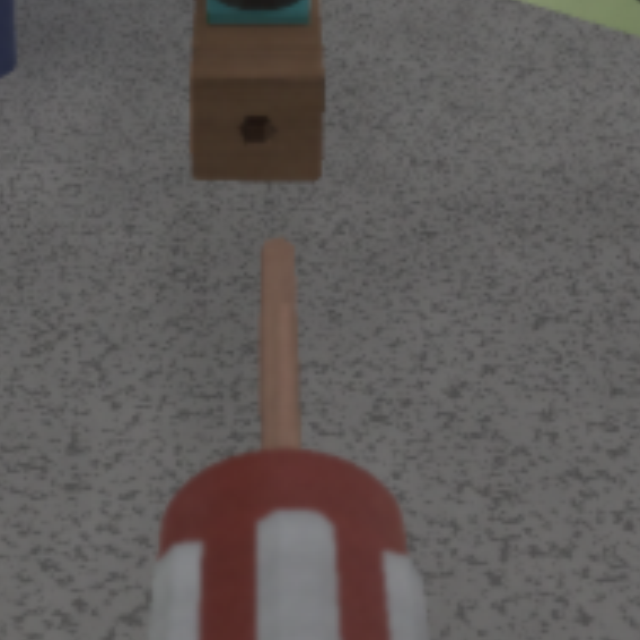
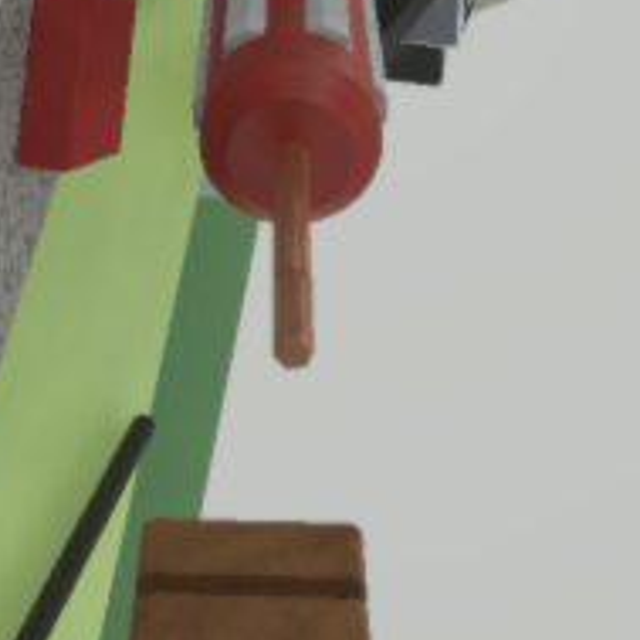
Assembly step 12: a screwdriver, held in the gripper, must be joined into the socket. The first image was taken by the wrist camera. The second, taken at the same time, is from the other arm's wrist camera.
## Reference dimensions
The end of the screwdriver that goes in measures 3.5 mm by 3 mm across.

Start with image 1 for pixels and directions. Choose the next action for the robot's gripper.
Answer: Roll the screwdriver 18° clockwise, as seen from its rear end. Move the screwdriver 2.0 mm to the left and 3.0 mm further from the camera. Then guide it straight in.
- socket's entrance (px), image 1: (256, 130)
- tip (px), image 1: (277, 249)
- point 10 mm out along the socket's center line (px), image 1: (256, 183)
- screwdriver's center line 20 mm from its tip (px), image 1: (279, 393)
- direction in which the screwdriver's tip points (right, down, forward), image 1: [-0.02, -0.54, 0.84]
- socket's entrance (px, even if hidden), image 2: (250, 610)
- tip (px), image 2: (293, 354)
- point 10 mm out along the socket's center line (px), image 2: (253, 504)
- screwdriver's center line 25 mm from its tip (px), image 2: (291, 197)
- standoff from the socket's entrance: 25.2 mm
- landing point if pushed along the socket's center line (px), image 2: (297, 586)
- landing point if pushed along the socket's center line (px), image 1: (274, 108)
